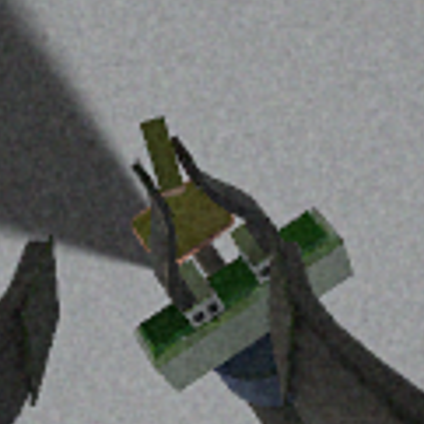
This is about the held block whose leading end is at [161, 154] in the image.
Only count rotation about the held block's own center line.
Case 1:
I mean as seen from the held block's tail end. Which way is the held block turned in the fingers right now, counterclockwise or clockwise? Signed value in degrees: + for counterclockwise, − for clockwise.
17
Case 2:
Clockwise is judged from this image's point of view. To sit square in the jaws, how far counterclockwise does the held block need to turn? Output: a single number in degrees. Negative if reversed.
17
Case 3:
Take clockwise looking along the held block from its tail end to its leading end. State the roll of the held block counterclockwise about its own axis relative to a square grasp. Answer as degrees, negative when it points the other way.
17
